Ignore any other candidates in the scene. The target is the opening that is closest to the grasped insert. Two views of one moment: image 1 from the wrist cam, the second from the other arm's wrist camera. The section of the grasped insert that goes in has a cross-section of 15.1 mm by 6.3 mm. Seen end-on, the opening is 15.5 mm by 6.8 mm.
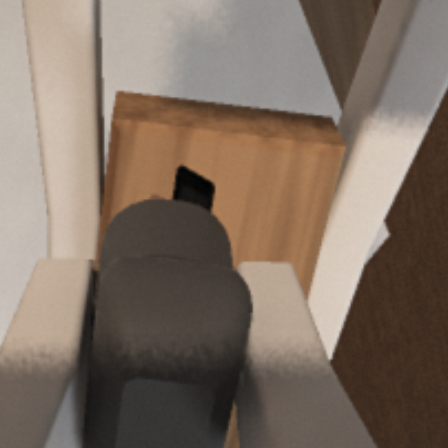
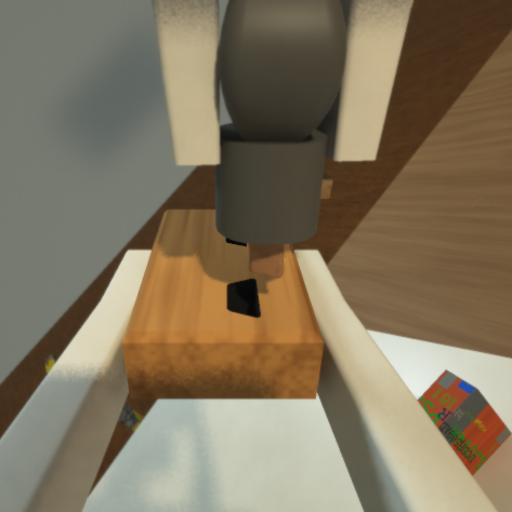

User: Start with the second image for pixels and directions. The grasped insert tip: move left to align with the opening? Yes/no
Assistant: yes
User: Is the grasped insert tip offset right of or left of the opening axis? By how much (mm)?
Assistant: right, 4.0 mm
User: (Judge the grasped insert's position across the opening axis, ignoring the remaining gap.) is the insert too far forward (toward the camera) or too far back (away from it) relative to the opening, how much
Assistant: too far back, 2.0 mm
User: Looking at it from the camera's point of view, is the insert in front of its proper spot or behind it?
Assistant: behind
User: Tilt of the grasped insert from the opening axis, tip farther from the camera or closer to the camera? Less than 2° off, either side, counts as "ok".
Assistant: ok
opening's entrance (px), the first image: (191,210)
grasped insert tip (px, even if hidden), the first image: (164,237)
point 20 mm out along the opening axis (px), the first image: (193,268)
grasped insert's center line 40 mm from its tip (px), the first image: (162,387)
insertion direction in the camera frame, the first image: [0.04, -0.51, 0.86]
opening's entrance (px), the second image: (242,296)
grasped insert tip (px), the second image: (262,261)
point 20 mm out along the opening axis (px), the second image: (244,207)
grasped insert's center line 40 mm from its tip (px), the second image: (274,42)
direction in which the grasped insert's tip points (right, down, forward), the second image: [0.00, 0.88, 0.48]
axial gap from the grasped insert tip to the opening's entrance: 7.7 mm
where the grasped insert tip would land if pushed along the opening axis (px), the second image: (261,292)
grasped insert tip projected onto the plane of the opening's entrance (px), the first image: (165,217)
